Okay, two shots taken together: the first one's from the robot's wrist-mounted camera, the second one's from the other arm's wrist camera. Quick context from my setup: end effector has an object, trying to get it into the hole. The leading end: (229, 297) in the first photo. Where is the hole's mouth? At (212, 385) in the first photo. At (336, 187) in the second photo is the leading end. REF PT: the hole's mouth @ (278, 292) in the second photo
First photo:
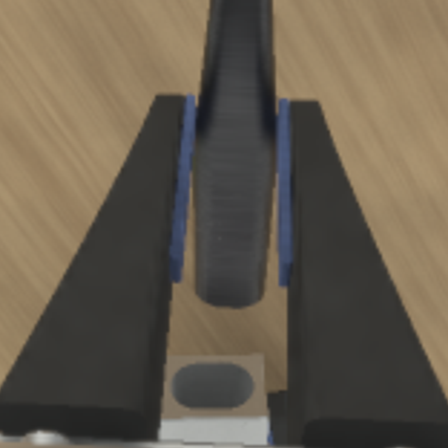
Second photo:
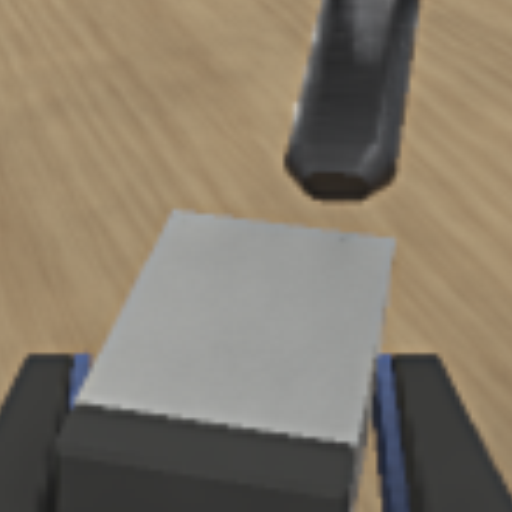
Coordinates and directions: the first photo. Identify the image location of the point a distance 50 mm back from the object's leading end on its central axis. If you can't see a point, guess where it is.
(235, 137)
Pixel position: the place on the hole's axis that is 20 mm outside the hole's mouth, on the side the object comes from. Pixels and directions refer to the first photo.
(214, 318)
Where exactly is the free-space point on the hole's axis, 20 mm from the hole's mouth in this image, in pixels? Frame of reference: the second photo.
(305, 210)
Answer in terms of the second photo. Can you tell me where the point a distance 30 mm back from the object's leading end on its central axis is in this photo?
(362, 47)
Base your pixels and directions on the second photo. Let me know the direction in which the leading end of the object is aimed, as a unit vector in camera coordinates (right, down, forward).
[-0.18, 0.71, -0.68]
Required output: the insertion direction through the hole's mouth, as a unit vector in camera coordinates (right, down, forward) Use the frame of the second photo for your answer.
[-0.19, 0.50, -0.85]
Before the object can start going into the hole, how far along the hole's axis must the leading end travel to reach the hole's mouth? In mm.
26 mm
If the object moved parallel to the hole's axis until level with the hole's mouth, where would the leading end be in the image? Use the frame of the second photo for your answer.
(305, 292)
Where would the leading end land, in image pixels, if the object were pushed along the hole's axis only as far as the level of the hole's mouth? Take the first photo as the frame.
(225, 386)
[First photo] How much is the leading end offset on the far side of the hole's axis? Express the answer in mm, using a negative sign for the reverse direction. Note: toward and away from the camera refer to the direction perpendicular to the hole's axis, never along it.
0
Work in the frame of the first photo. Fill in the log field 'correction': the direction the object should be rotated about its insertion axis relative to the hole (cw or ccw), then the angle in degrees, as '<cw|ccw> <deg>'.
ccw 4
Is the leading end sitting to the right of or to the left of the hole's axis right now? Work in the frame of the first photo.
right
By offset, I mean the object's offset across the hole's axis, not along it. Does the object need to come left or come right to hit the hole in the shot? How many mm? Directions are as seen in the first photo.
Left, 3 mm
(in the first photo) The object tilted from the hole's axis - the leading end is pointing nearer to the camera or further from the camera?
further
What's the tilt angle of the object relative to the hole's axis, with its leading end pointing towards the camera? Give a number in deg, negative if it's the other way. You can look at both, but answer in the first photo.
-16
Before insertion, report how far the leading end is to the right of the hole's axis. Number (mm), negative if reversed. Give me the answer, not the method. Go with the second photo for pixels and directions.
3
